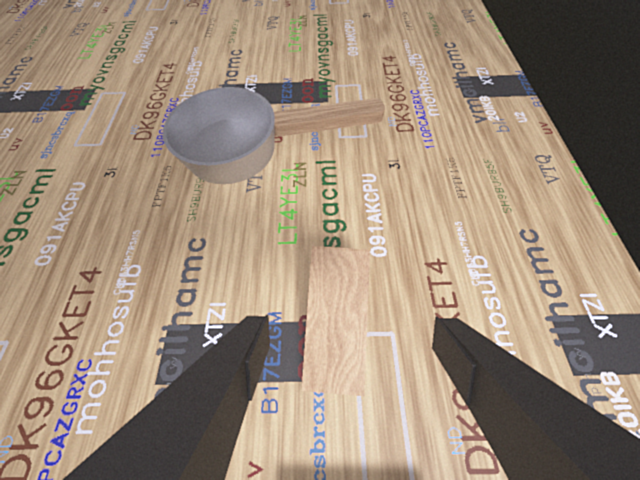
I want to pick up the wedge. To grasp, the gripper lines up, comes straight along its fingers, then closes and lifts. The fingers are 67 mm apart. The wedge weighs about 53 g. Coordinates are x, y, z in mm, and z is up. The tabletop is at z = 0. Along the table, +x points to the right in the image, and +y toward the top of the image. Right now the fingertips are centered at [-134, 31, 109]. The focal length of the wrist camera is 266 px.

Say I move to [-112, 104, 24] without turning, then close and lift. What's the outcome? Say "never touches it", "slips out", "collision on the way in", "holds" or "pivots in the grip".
collision on the way in

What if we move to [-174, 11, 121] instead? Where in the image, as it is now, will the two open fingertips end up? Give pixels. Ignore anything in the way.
[140, 385] and [336, 388]

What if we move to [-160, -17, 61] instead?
[227, 443] and [362, 447]
